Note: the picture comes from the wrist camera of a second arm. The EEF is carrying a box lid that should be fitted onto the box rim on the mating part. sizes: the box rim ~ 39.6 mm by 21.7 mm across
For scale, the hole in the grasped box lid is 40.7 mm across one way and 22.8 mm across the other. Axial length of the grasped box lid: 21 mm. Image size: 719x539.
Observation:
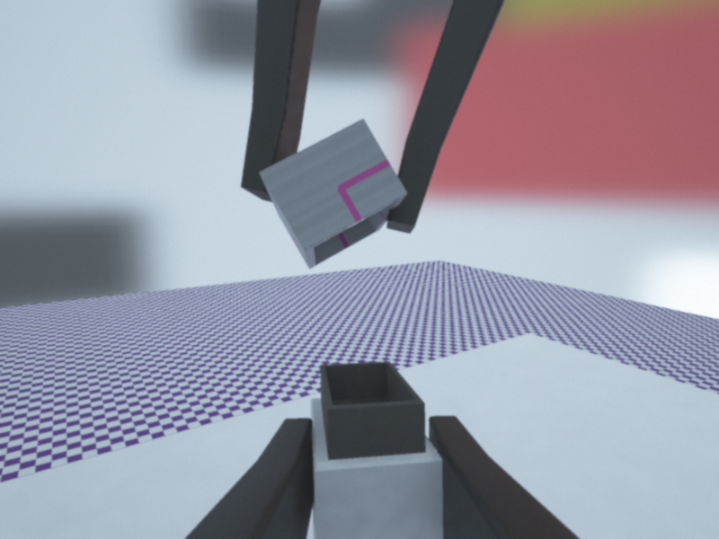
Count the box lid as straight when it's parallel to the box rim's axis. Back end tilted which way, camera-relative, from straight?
Away from the camera.

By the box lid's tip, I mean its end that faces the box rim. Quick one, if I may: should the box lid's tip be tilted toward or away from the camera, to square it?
Away

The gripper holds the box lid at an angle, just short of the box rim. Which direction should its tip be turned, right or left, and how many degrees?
Left, 29 degrees

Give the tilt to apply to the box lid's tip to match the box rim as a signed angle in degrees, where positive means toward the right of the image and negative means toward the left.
-29°

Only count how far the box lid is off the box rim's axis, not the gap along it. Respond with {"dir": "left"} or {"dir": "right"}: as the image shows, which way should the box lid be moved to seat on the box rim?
{"dir": "right"}

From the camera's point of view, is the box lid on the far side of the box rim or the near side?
The far side

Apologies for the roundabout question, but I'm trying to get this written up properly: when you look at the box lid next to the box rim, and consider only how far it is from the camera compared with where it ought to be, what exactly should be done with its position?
Move it closer to the camera

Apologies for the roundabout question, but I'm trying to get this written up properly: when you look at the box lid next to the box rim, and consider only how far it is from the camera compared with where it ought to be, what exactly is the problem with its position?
It's too far from the camera
